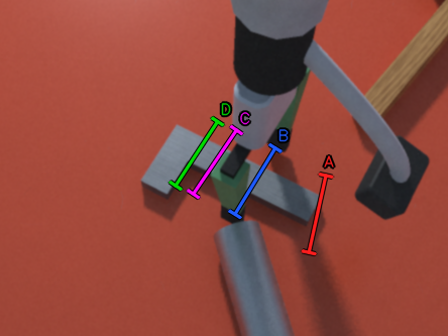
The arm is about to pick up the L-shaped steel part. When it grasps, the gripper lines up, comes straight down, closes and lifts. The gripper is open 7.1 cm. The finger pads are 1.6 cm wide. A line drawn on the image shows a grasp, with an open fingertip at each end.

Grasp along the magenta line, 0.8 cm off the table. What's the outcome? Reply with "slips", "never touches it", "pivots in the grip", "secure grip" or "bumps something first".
secure grip
